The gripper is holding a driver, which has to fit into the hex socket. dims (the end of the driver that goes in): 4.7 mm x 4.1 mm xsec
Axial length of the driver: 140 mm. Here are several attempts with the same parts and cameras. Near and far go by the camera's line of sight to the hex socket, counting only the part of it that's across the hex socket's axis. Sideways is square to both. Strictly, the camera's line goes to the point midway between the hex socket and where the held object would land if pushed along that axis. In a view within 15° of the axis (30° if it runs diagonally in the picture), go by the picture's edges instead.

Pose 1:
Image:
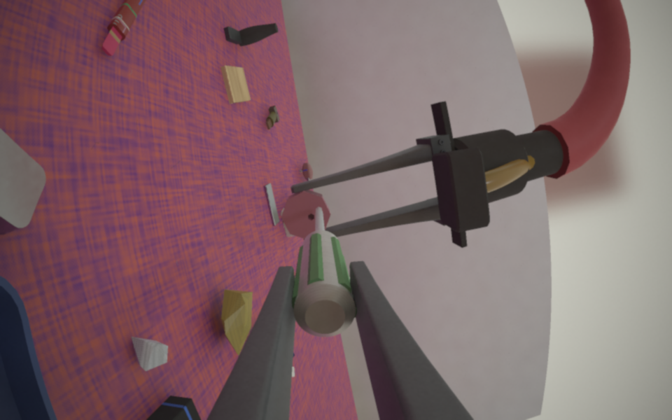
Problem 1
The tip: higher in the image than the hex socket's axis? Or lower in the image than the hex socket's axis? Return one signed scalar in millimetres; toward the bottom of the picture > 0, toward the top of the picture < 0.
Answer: -5.8

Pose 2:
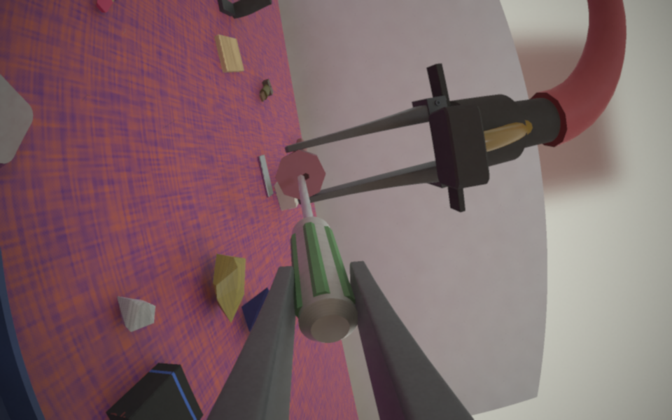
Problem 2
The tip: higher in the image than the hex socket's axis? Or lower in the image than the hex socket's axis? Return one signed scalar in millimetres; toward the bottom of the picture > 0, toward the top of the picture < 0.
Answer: 0.2

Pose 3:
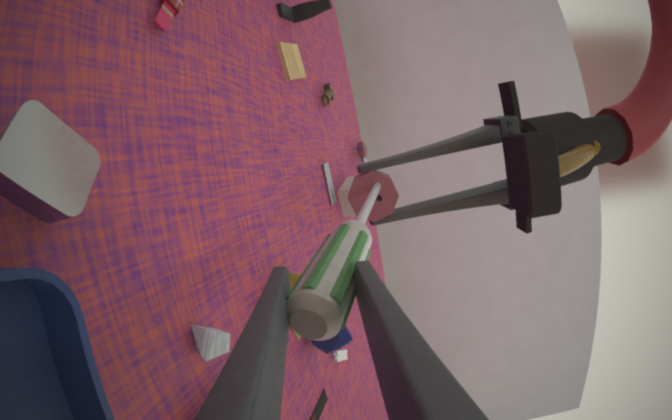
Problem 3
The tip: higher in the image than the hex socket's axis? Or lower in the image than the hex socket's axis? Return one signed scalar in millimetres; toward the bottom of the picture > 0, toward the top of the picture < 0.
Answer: -8.8

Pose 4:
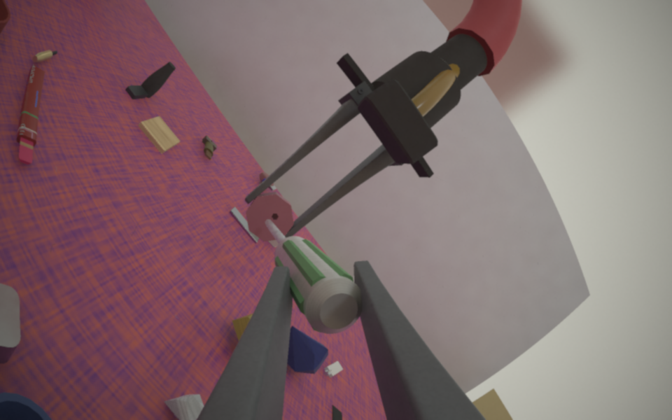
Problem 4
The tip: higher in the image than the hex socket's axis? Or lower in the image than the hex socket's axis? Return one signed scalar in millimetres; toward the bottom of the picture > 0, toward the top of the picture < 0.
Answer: 2.2

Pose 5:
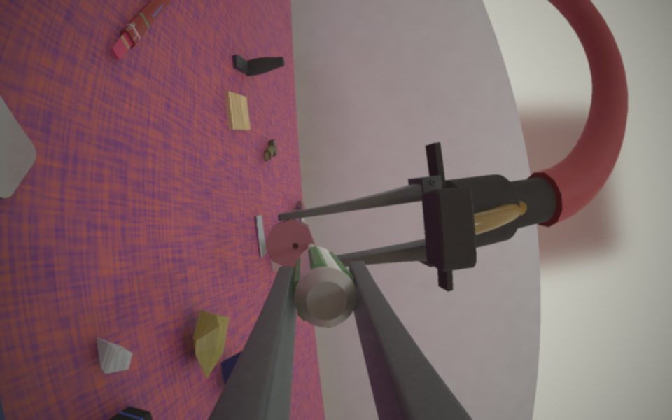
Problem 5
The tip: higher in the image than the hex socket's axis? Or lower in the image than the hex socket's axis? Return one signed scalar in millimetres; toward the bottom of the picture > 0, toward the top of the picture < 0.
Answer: 0.1

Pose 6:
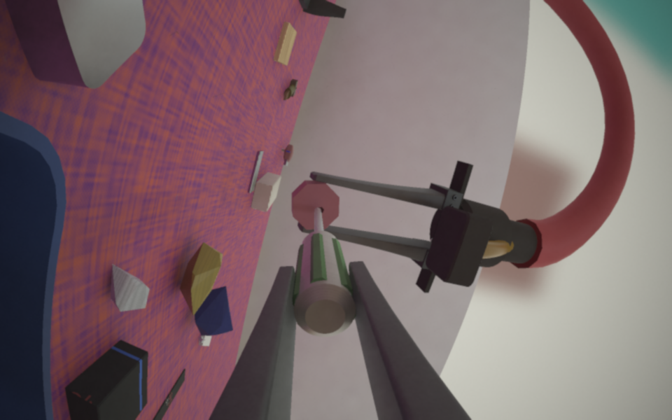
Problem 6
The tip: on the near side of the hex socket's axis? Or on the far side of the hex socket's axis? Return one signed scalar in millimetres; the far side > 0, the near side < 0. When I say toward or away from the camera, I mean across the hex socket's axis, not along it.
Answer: -1.5
